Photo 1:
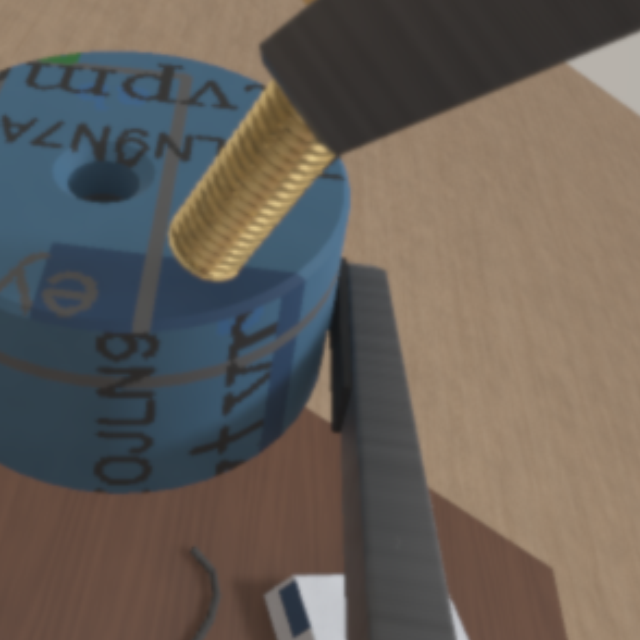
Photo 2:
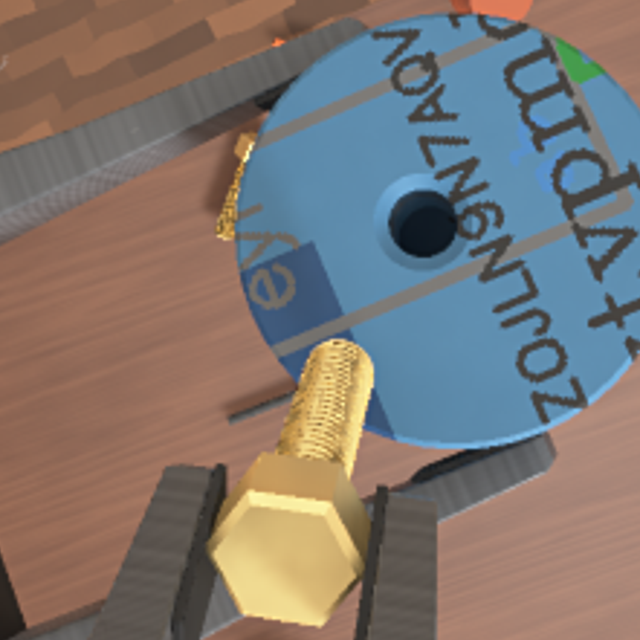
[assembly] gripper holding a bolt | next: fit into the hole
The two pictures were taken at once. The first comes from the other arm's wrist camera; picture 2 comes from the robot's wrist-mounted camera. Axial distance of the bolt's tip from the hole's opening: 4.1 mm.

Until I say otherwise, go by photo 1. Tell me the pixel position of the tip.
(204, 245)

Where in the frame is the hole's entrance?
(104, 170)

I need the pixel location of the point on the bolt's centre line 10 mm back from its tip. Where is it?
(251, 185)

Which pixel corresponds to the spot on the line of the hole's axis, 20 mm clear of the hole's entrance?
(106, 14)

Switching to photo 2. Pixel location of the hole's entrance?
(422, 221)

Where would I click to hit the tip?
(340, 369)

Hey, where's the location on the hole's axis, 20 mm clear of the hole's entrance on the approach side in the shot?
(413, 203)

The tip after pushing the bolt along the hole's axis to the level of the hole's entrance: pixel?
(343, 368)

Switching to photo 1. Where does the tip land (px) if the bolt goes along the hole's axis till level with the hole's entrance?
(201, 278)

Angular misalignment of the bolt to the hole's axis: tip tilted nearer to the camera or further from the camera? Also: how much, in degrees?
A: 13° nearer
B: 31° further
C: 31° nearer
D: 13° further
D

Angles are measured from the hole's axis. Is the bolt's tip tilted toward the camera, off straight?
No.

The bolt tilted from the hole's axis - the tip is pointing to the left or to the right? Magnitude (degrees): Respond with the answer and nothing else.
20° left

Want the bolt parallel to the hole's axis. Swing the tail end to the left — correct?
Yes

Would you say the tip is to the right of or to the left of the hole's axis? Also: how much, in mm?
10.8 mm right

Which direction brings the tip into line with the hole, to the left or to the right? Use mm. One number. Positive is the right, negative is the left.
-10.8

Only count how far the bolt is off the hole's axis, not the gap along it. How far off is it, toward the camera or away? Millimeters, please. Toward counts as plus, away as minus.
+16.5 mm

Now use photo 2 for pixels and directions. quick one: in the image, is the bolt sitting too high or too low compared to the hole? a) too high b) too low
b

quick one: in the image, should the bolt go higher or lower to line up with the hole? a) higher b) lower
a
